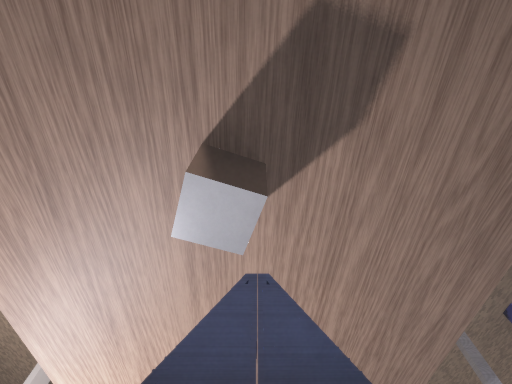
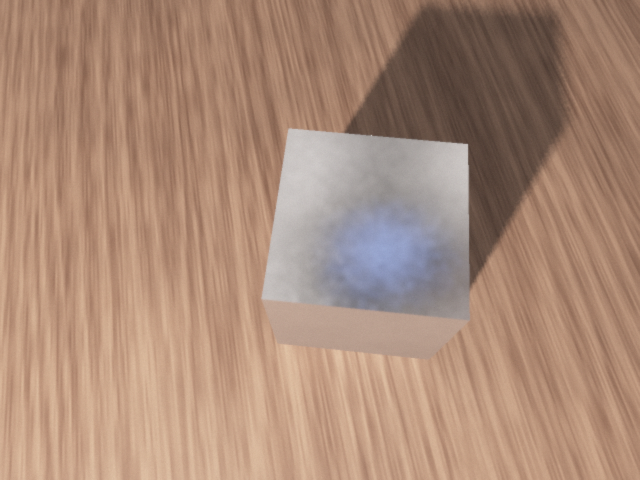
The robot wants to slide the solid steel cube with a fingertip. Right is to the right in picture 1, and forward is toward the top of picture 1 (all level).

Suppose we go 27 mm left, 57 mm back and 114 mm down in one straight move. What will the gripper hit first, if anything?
The solid steel cube
